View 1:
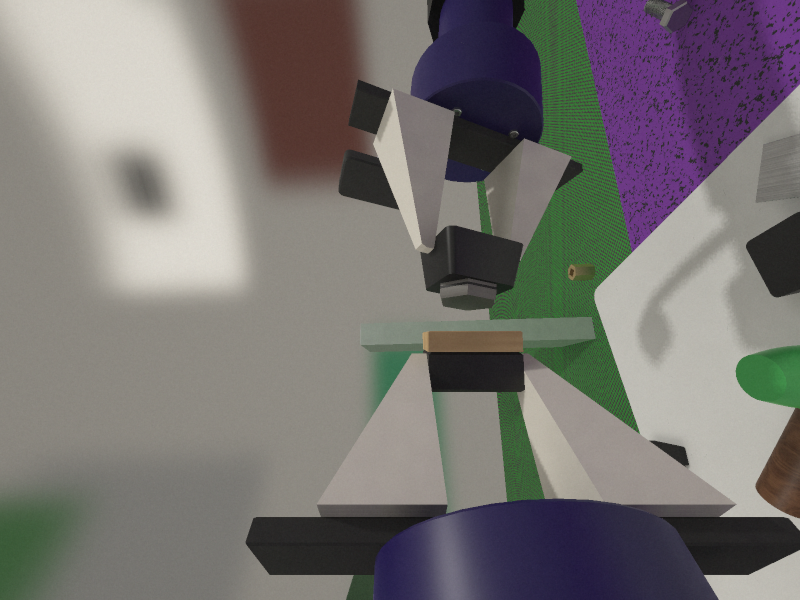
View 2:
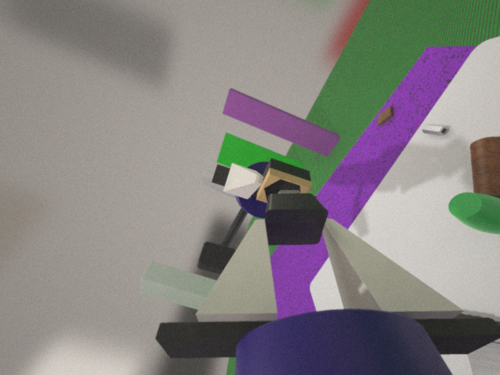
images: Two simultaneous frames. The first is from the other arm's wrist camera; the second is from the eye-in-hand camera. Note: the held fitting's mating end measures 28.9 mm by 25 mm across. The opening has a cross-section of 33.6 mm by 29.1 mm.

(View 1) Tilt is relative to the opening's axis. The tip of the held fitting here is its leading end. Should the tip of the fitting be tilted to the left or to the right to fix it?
The tip should be tilted to the right.
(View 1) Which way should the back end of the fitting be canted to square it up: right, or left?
It should be canted left.
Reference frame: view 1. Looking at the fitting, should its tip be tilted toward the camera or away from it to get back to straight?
away
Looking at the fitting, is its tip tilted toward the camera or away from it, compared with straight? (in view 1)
toward
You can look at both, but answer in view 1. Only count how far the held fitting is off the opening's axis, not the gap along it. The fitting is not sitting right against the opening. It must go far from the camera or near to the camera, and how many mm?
Near to the camera, by 5.9 mm.
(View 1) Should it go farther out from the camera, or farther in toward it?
Farther in toward the camera, 5.9 mm.
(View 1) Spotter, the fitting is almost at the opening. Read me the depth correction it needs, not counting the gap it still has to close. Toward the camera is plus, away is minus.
+5.9 mm
